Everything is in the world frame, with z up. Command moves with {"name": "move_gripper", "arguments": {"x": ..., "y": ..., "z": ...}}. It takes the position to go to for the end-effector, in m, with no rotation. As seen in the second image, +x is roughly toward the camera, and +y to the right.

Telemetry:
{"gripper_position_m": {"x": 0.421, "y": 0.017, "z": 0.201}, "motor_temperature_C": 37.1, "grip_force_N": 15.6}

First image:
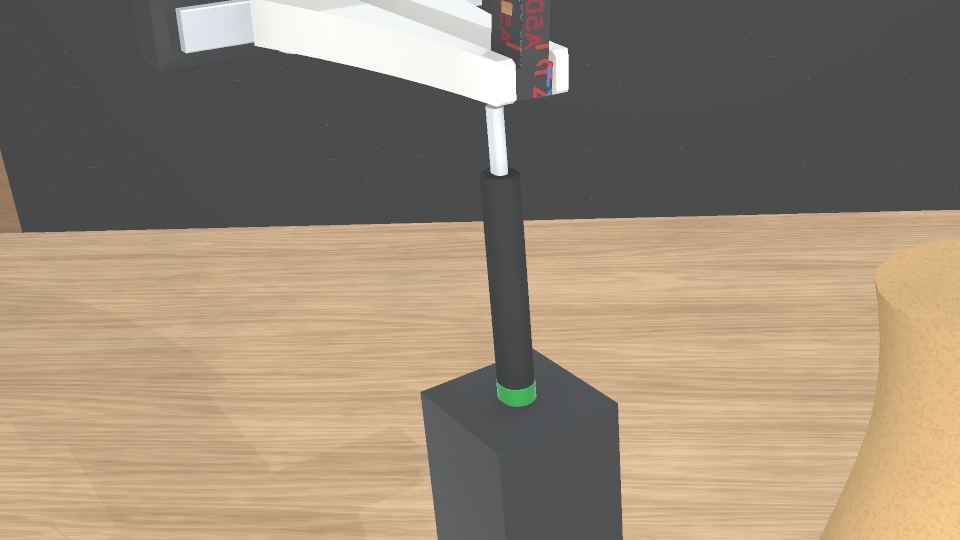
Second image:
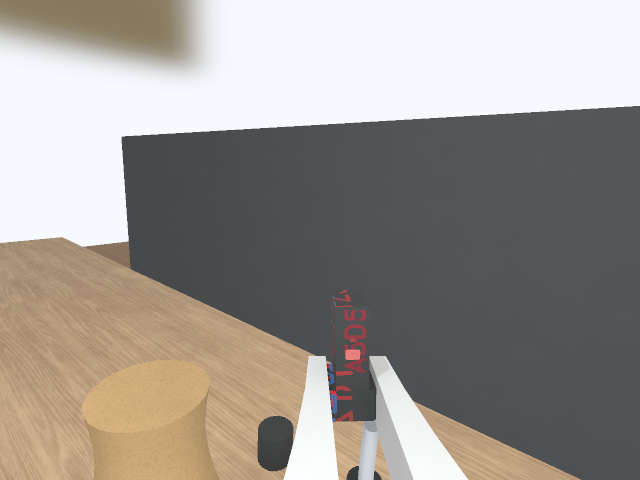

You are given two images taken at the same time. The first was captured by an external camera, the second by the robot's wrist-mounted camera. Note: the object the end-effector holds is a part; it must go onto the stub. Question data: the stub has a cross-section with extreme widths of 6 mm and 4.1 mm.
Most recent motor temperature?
37.1 C

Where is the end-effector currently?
{"x": 0.421, "y": 0.017, "z": 0.201}

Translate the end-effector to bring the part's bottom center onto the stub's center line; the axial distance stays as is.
{"name": "move_gripper", "arguments": {"x": 0.424, "y": 0.024, "z": 0.201}}
